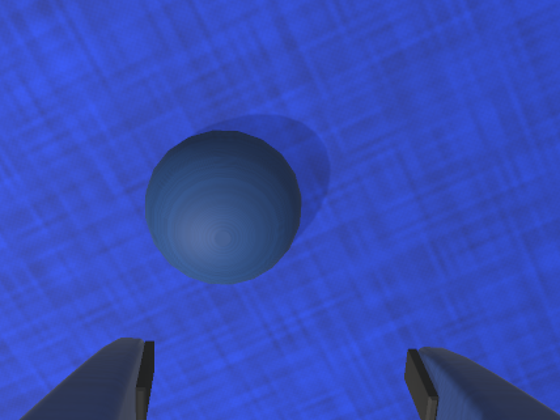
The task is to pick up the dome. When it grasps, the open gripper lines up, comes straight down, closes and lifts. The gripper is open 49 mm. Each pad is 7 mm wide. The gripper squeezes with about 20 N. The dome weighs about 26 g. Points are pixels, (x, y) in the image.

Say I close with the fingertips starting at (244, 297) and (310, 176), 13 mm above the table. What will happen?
It slips out as the fingers close.
